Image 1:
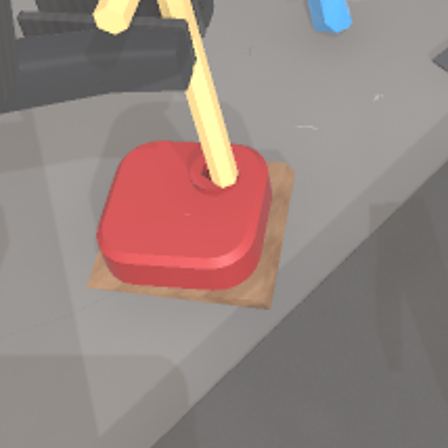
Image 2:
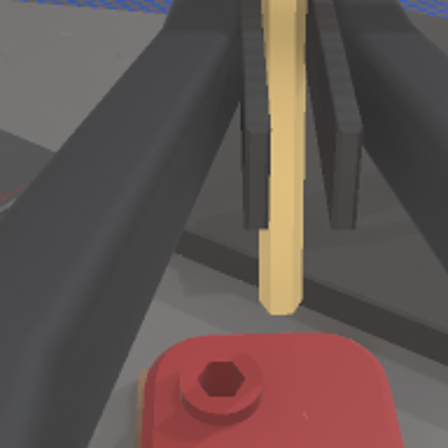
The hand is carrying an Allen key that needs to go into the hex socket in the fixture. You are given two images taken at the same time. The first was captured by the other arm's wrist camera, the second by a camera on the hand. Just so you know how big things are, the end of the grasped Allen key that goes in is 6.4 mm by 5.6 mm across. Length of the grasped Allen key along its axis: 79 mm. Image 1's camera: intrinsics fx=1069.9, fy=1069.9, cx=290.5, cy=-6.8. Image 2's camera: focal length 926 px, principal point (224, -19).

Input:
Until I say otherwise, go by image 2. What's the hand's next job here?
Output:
Tilt the Allen key's tail end 2.3° to the far side, pivoting on its tip. Shift the Allen key 8.7 mm left and 6.7 mm to the near side. Then guide it straight in.
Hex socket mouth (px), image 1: (214, 169)
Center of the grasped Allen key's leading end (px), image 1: (225, 178)
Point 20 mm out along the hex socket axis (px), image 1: (201, 117)
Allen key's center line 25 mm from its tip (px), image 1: (204, 106)
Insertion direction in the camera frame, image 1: [0.11, 0.73, 0.67]
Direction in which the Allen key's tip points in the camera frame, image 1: [0.15, 0.75, 0.65]
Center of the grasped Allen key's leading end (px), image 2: (280, 302)
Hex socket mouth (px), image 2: (221, 378)
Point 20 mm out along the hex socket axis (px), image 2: (220, 275)
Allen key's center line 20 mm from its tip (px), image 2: (280, 198)
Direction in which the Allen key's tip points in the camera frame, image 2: [0.03, 0.89, 0.46]
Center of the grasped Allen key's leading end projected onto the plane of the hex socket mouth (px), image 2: (279, 345)
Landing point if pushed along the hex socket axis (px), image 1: (231, 200)
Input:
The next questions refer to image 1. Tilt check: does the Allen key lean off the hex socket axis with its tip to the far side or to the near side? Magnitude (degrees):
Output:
Near side, 2.3°
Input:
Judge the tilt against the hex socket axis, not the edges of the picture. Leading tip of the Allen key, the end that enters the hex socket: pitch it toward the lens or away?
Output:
Away
